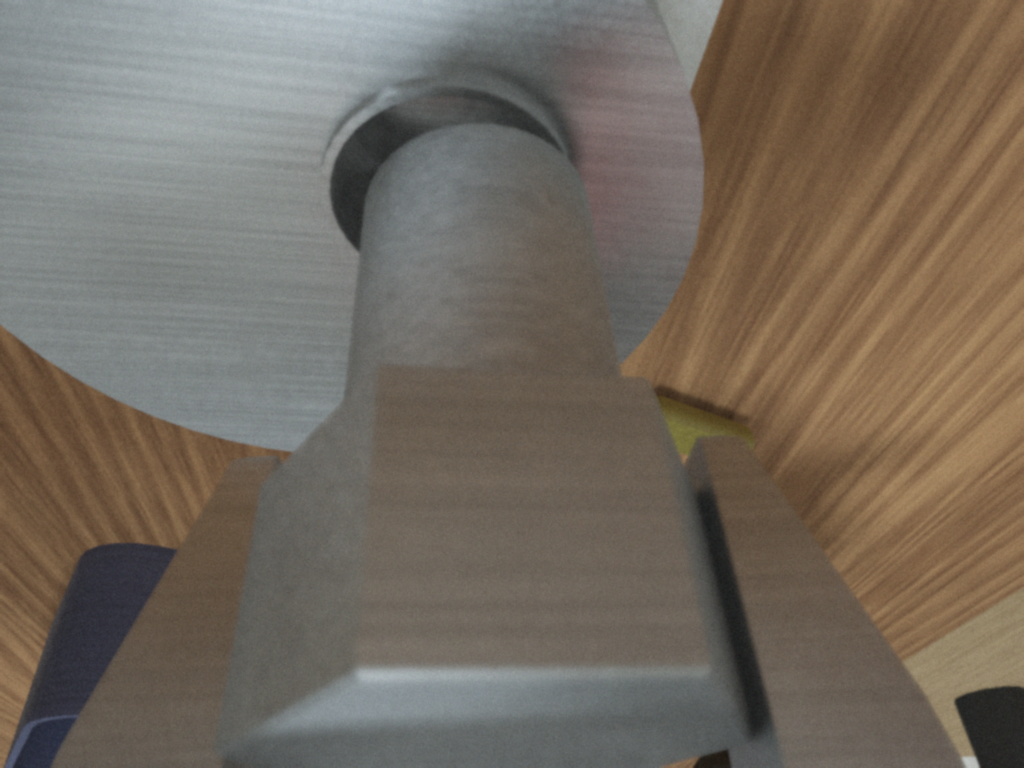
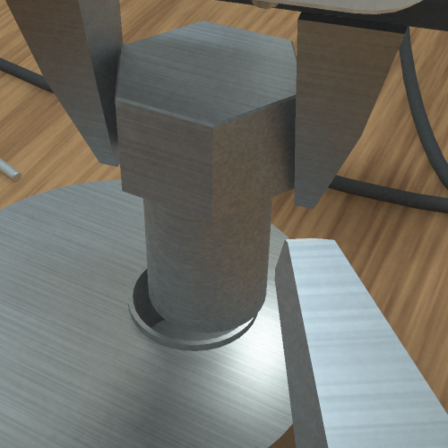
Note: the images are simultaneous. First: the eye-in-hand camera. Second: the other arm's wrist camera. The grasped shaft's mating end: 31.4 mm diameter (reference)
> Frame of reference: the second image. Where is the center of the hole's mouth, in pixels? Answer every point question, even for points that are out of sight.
x=193, y=294

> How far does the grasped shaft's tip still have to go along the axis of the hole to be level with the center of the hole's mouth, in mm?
4.2 mm

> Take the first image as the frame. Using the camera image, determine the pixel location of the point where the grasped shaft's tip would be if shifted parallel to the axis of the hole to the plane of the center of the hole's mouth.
x=477, y=204

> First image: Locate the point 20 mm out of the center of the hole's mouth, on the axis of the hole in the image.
x=448, y=303

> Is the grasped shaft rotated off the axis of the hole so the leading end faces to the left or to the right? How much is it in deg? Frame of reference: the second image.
0.0°

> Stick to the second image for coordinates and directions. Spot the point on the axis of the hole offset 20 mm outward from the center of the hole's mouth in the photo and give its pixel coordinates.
x=192, y=239

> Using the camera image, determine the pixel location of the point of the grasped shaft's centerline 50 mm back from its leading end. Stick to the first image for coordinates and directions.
x=491, y=554

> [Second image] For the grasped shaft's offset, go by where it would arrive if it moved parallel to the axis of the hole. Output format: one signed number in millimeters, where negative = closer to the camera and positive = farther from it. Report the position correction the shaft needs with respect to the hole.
1.8

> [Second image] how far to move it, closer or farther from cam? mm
farther, 1.8 mm

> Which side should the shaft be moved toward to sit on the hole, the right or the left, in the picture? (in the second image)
left

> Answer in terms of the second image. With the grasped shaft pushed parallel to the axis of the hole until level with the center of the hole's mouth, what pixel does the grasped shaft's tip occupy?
x=207, y=299

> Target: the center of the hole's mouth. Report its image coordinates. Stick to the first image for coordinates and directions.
x=448, y=203

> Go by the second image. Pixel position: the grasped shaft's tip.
x=207, y=288

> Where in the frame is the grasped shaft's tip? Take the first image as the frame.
x=477, y=223

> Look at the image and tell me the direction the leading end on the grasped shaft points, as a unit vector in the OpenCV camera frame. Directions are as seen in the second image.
[0.05, 0.79, 0.61]
